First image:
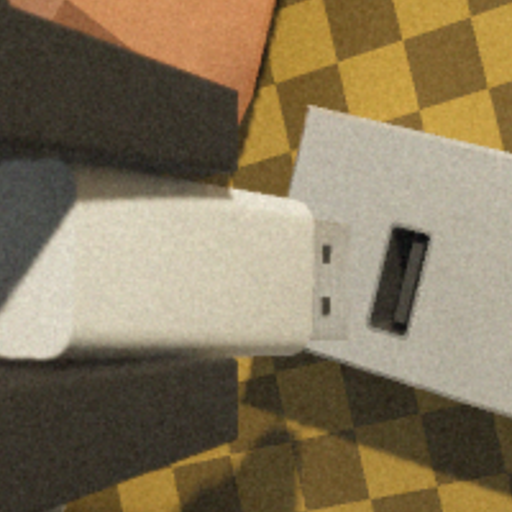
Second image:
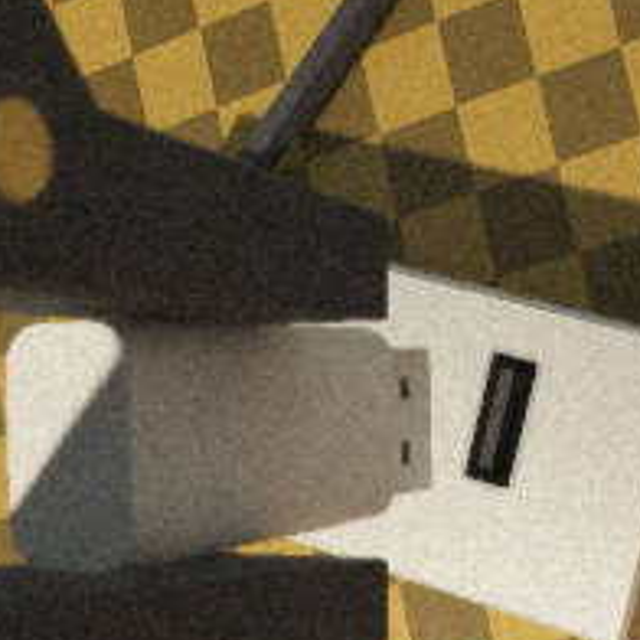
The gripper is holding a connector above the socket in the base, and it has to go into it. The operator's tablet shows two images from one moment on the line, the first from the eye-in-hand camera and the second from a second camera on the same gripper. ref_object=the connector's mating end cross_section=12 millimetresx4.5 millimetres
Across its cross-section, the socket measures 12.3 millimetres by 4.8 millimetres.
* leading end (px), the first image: (331,282)
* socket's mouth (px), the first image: (399,280)
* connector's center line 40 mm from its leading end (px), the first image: (107,264)
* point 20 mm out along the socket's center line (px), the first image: (331,282)
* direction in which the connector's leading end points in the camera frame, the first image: [0.49, 0.05, 0.87]
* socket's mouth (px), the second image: (500,420)
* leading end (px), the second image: (407,418)
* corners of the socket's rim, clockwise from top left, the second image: (493,351), (539,363), (508,489), (463,476)
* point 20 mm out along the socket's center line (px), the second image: (404,417)
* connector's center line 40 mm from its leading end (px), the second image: (157,439)
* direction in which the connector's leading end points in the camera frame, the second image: [0.39, -0.05, 0.92]
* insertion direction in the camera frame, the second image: [0.44, 0.00, 0.90]
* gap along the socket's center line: 19.6 mm
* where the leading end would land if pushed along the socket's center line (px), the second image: (502,420)
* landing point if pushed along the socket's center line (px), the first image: (398,280)
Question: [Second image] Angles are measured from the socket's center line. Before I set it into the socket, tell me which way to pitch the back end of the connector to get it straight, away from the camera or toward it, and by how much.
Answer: Away from the camera by 3.3°
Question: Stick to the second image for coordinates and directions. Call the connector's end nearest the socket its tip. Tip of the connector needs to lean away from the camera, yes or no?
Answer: No
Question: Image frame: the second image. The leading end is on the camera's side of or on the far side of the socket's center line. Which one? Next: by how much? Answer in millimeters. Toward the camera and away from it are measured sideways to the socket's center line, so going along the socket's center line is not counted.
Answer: camera's side, 0.1 mm
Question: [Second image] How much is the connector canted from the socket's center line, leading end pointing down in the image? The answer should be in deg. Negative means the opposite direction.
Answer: -2.6
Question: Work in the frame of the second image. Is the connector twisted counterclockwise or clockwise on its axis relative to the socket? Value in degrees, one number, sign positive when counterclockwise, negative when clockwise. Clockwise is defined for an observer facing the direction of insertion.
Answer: 14.9
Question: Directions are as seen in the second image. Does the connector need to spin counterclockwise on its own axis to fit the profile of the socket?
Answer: no
